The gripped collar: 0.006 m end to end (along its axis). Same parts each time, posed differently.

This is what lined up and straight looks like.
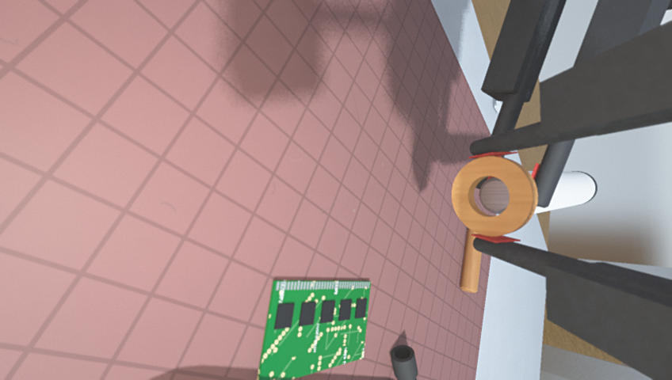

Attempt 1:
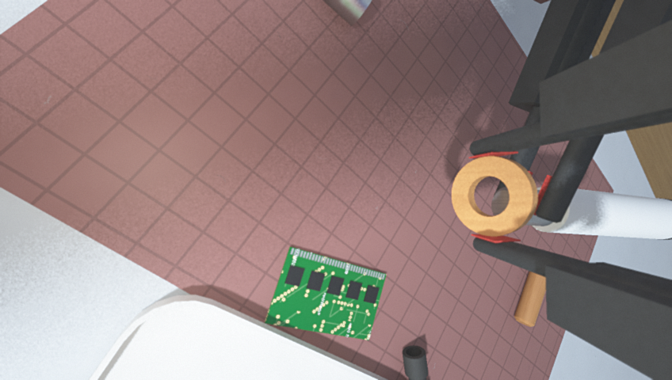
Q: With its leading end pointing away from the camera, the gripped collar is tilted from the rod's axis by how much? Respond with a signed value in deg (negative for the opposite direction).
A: 21.0

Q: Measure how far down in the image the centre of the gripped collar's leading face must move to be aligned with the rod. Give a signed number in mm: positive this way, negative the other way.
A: 4.2
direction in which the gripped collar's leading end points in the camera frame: [0.81, -0.04, 0.59]

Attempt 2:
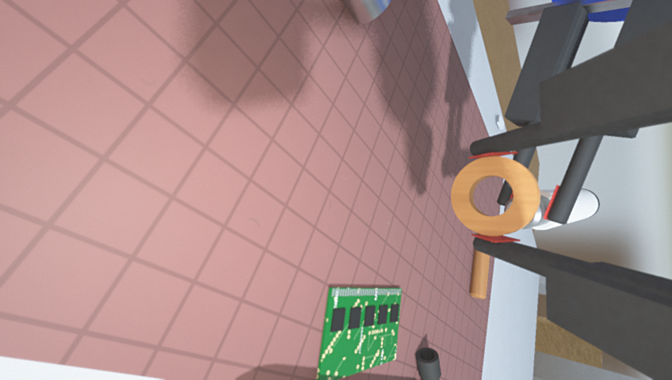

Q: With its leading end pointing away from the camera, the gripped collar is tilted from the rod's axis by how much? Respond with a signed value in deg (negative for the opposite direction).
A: 7.5

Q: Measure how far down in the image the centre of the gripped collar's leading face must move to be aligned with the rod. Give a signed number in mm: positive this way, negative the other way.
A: 10.3
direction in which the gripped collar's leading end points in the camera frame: [0.70, 0.06, 0.71]

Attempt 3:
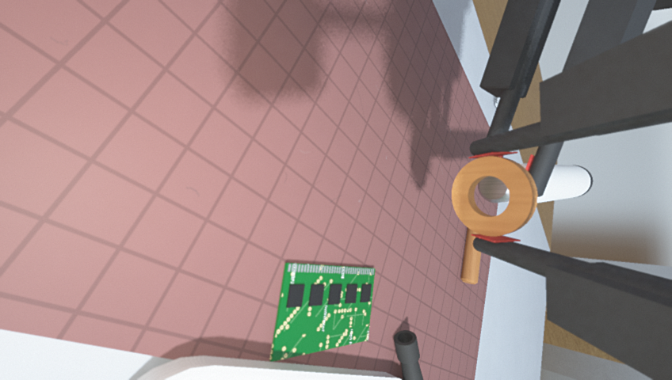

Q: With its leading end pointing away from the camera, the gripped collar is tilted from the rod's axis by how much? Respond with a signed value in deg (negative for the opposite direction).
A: 0.0

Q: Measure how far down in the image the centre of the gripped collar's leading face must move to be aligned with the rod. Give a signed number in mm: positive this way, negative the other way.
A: -5.5
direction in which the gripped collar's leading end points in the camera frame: [0.81, -0.04, 0.58]

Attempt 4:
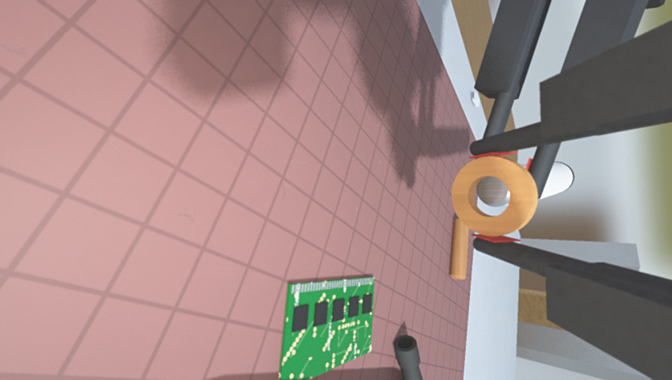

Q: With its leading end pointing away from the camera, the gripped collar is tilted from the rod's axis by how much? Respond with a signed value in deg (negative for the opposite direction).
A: -4.1

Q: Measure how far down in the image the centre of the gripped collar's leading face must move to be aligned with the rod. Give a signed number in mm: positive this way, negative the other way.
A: -3.3
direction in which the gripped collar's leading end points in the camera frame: [0.81, -0.04, 0.59]

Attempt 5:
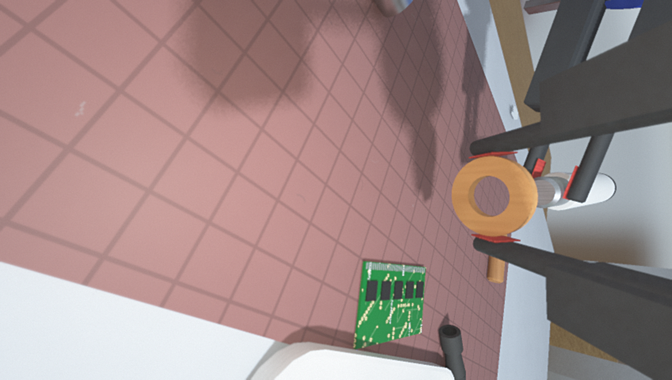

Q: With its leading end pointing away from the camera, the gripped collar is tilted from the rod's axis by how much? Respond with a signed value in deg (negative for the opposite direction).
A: -0.6

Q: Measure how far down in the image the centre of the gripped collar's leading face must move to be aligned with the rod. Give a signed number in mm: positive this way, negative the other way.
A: 0.4
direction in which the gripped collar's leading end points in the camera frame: [0.81, -0.04, 0.59]

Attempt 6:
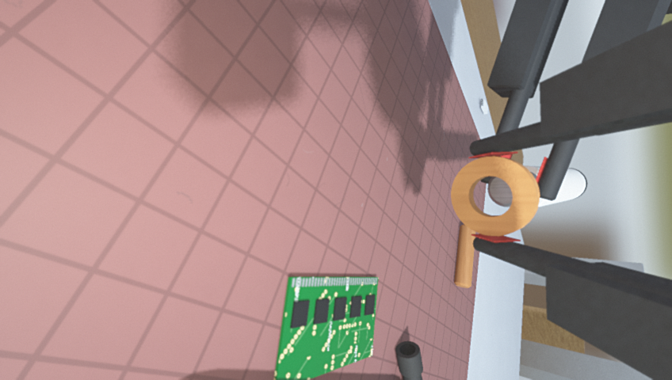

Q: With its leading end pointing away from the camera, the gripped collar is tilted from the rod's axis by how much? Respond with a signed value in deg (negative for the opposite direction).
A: 2.4

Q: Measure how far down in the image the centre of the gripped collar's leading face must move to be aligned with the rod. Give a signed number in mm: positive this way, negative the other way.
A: -2.9
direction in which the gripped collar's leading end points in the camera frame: [0.73, -0.06, 0.68]

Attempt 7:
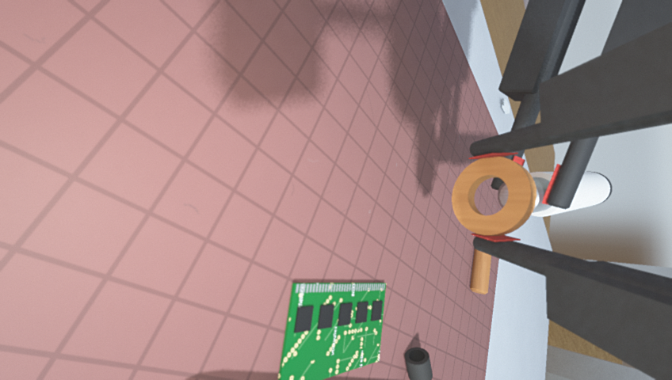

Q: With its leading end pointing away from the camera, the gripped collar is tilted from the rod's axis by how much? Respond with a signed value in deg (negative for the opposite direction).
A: -1.4

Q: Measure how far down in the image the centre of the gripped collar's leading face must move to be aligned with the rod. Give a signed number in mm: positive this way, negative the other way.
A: 1.0
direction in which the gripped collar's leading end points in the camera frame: [0.83, 0.18, 0.54]
